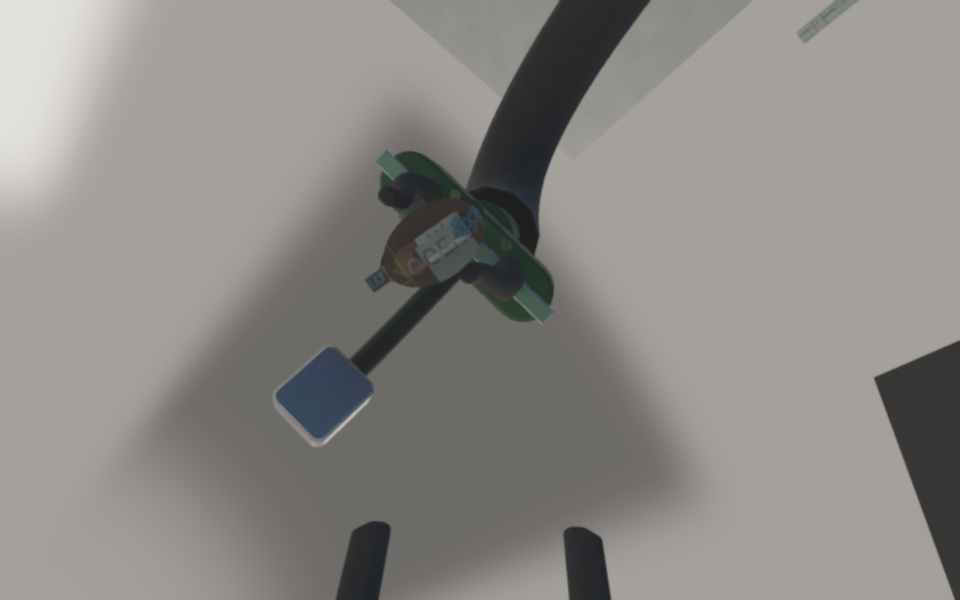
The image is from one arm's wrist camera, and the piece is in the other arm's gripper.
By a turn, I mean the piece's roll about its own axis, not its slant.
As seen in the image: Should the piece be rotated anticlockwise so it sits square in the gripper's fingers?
yes

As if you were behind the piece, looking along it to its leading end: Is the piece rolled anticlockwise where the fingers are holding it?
yes
